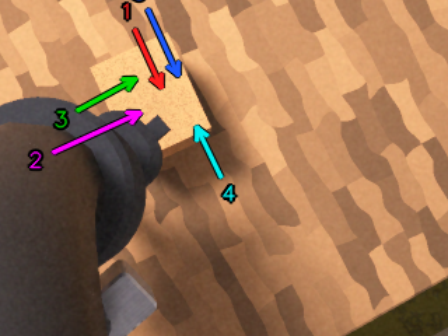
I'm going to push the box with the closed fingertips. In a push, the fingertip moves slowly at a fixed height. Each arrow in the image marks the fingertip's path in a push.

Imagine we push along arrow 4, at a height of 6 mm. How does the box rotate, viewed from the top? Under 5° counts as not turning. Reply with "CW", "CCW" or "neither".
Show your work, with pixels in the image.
The push goes from (220, 176) to (196, 127).
In the image, it goes mostly up.
The center of mass is at (153, 105). Projected to the push's height, it's at (156, 110).
The push's line passes right of the center of mass.
Pushing up, right of the center of mass, turns it counterclockwise.
Answer: CCW
